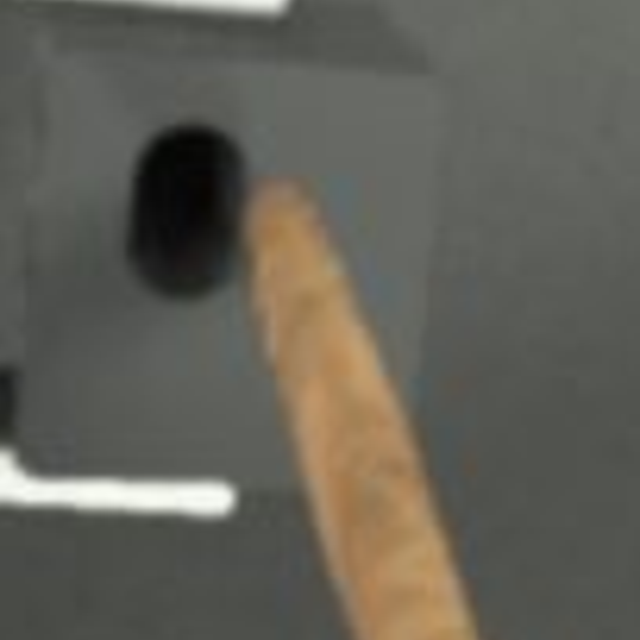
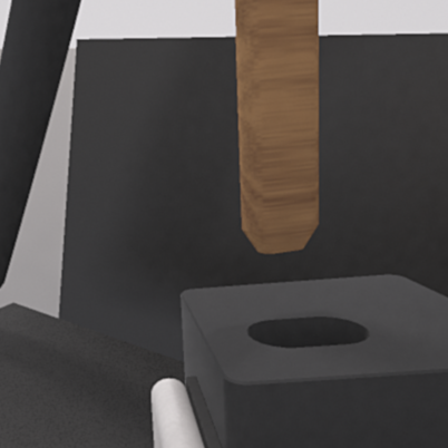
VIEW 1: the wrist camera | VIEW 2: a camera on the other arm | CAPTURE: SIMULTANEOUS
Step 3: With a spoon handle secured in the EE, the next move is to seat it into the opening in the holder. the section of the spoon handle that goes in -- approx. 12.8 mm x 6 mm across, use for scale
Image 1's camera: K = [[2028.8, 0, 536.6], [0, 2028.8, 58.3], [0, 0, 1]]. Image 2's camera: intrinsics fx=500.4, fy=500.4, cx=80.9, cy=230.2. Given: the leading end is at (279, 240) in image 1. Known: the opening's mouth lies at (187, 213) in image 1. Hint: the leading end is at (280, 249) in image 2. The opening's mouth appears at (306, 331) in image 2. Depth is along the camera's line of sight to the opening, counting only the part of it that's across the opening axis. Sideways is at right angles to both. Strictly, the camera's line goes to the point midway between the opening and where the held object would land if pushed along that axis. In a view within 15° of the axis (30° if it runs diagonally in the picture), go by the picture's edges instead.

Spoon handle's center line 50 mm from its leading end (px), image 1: (350, 445)
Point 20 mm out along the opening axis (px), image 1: (200, 275)
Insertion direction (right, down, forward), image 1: [-0.22, -0.20, 0.95]
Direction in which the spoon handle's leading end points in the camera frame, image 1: [-0.22, -0.20, 0.96]
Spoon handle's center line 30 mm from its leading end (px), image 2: (277, 61)
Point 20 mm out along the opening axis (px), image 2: (306, 204)
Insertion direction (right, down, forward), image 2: [0.09, 0.98, 0.19]
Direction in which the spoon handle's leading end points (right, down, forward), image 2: [0.09, 0.98, 0.19]
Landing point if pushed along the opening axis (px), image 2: (281, 314)
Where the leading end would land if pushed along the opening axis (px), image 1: (268, 207)

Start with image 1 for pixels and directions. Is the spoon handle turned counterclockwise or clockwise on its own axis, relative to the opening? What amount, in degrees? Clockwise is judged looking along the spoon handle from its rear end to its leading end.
Counterclockwise, 12°

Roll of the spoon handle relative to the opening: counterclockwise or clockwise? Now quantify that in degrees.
Counterclockwise, 12°

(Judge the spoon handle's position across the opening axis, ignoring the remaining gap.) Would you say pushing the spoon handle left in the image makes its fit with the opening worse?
No

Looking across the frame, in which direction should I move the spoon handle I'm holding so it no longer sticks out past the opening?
To the left.

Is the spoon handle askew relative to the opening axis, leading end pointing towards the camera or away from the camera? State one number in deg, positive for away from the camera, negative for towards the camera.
0

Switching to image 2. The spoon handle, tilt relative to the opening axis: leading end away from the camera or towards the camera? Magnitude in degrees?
0°
